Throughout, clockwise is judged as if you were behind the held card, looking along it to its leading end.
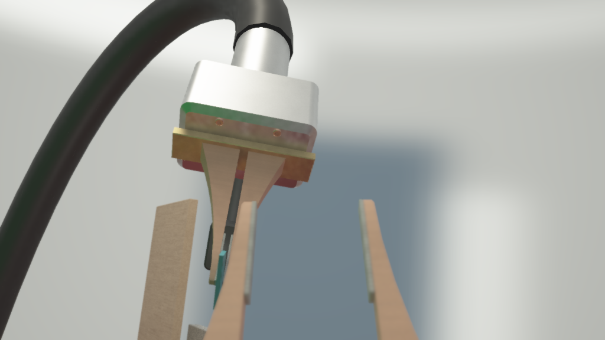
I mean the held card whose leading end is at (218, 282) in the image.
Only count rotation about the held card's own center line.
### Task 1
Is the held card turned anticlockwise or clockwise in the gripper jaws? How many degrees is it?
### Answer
4.2 degrees clockwise
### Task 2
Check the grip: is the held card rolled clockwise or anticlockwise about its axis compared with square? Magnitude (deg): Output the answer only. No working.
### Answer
4.2 degrees clockwise
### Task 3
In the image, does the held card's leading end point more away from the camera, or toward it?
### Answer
Toward
